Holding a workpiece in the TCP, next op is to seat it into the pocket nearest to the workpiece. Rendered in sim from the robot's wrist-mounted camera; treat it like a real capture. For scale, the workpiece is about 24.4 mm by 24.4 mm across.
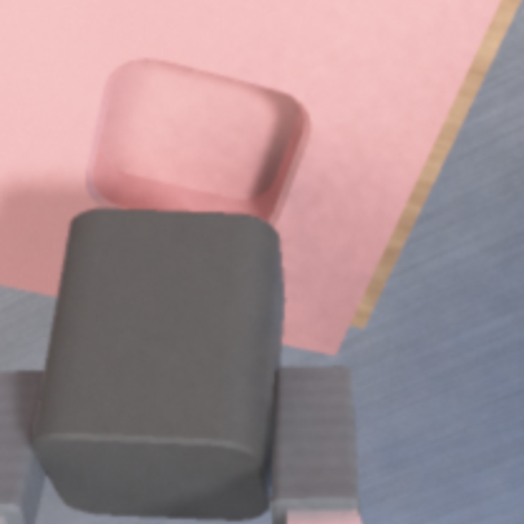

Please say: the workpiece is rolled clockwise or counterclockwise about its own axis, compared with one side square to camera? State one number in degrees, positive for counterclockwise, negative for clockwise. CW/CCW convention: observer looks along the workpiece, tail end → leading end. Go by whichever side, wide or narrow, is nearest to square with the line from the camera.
9.9

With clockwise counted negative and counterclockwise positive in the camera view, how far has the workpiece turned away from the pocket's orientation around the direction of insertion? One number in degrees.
+17.3°

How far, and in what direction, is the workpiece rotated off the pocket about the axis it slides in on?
17.3 degrees counterclockwise

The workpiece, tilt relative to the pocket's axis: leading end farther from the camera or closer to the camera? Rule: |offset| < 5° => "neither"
Closer

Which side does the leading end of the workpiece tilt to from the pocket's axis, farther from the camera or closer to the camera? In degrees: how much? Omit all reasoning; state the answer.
16.0° closer
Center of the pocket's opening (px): [196, 155]
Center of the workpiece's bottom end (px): [182, 263]
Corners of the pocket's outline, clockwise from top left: [118, 55], [314, 105], [263, 243], [85, 203]
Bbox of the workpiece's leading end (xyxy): [67, 206, 283, 312]
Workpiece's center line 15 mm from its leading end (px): [168, 375]
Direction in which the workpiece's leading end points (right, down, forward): [0.05, -0.87, 0.48]
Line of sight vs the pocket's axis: 39.3°
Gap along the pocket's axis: 20.4 mm
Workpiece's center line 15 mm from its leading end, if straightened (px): [171, 355]
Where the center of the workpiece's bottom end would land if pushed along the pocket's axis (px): [195, 156]
